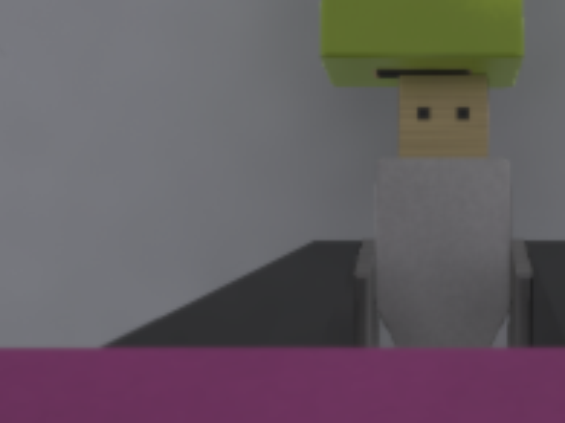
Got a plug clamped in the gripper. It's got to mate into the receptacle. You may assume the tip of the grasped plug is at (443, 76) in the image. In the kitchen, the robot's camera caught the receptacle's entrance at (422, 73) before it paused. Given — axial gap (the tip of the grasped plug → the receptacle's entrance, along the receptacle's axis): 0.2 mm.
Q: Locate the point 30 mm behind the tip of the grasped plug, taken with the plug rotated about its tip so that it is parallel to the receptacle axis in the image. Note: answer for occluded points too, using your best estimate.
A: (443, 297)
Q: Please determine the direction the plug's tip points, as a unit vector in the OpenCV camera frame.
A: [0.00, -0.98, 0.21]
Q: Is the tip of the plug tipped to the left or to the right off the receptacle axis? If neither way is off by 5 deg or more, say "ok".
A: ok
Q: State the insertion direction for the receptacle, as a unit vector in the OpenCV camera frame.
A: [0.00, -0.98, 0.18]
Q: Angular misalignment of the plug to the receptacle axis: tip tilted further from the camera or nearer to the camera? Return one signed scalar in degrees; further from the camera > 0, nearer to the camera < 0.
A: 2
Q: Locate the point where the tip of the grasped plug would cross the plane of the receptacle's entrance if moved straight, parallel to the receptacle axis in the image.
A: (443, 75)
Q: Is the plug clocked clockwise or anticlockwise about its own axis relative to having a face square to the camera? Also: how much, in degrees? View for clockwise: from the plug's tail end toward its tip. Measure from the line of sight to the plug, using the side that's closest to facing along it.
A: 0 deg
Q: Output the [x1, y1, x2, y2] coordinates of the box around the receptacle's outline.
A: [375, 69, 469, 77]
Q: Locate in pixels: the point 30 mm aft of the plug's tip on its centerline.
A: (443, 297)
